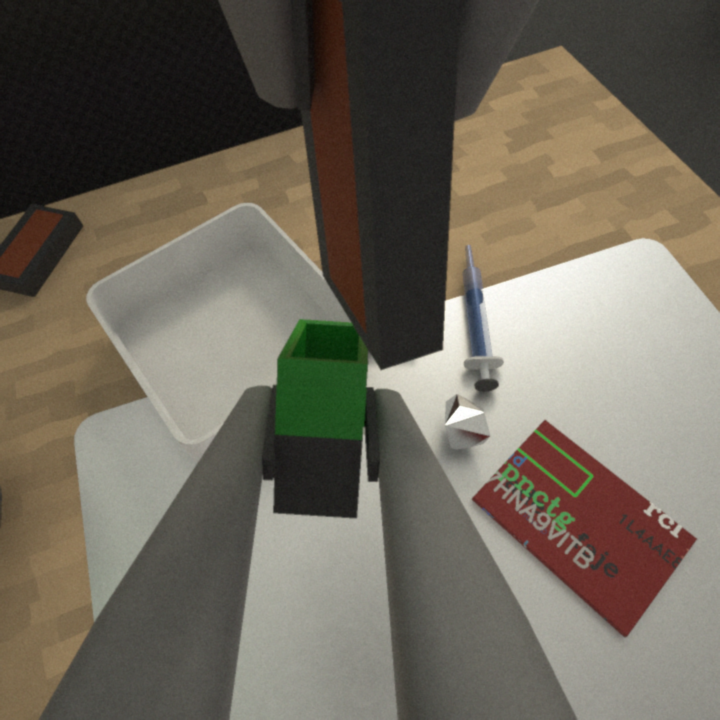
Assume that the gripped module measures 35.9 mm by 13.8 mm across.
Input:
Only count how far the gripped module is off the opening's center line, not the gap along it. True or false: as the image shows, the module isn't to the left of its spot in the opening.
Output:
True
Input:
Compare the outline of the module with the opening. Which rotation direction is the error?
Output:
Counterclockwise
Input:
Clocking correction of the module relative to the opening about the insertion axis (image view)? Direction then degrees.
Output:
CW 22 deg
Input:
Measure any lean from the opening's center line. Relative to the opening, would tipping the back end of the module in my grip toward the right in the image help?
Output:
Yes
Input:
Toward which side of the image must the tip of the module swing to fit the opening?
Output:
Left
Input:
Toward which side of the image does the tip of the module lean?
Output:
Right
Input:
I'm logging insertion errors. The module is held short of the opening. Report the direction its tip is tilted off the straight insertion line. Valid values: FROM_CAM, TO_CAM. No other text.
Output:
FROM_CAM
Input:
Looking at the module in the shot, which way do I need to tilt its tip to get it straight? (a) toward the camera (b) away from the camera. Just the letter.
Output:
a
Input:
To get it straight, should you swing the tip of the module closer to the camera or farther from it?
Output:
closer
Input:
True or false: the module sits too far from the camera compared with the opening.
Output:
False
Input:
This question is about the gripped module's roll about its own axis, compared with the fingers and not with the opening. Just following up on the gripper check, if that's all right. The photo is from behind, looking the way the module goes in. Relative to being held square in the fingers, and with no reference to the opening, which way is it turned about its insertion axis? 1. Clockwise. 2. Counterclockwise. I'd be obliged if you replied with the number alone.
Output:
2
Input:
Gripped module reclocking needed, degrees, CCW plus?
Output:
-24°
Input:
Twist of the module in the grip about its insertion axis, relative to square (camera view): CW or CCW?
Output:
CCW
